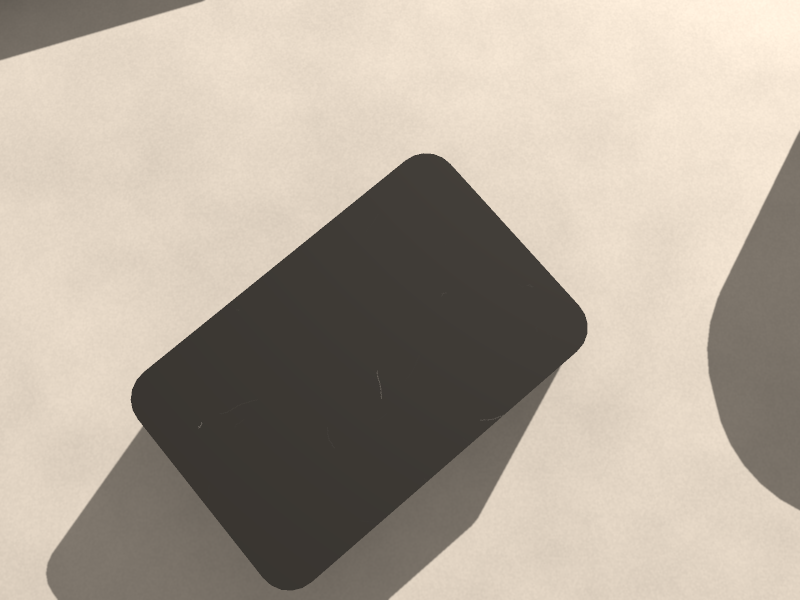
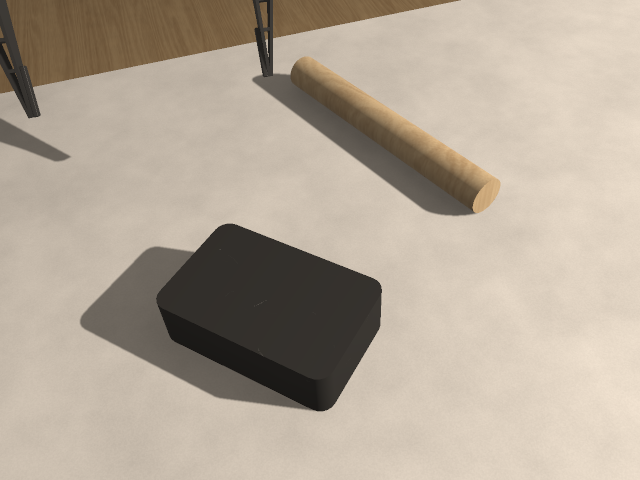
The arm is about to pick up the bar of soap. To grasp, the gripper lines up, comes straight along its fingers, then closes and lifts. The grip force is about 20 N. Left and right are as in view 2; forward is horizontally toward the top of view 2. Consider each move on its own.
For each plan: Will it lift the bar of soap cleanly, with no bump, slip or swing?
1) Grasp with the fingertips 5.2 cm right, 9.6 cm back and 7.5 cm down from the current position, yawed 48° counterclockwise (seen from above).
Yes.
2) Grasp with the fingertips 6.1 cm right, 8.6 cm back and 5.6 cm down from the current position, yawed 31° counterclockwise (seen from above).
Yes.
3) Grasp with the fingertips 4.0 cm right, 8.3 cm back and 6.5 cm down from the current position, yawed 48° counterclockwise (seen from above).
Yes.
